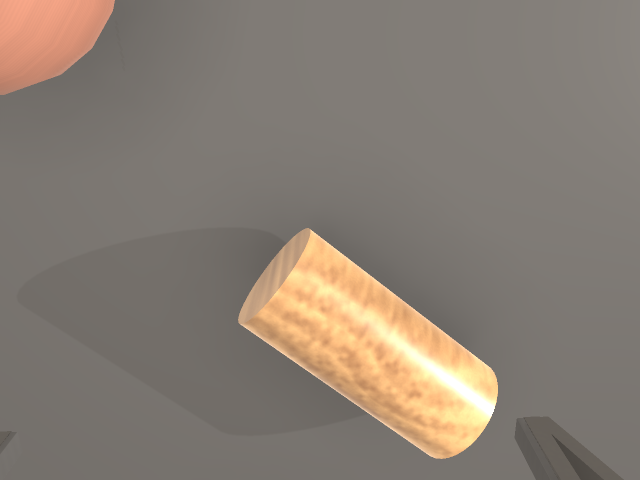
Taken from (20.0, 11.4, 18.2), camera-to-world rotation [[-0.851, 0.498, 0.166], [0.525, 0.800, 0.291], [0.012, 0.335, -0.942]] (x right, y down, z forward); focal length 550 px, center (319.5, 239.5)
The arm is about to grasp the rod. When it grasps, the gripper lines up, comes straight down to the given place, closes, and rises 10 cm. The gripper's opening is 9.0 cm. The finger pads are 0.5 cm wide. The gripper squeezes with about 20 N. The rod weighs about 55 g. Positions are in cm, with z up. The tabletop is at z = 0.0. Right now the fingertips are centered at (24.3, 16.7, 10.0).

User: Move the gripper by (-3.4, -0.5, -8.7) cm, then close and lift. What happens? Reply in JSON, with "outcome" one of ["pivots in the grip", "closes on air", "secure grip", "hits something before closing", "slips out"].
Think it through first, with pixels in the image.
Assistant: Open fingertips: (228, 198) and (511, 190)
Their height above the table: 1.3 cm
Way in: clear.
Between the pads: nothing. They close 0.8 cm to the side of it.
Answer: {"outcome": "closes on air"}

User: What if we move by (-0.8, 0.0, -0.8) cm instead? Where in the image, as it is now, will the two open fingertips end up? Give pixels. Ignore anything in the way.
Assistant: (73, 395) and (538, 382)

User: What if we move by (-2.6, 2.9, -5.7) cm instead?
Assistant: (258, 337) and (572, 328)

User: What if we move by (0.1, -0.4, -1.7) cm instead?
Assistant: (46, 373) and (476, 361)

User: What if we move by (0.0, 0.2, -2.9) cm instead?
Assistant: (89, 363) and (476, 353)

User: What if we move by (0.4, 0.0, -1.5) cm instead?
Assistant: (44, 398) and (473, 386)

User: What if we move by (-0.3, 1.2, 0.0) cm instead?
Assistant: (79, 479) and (558, 465)
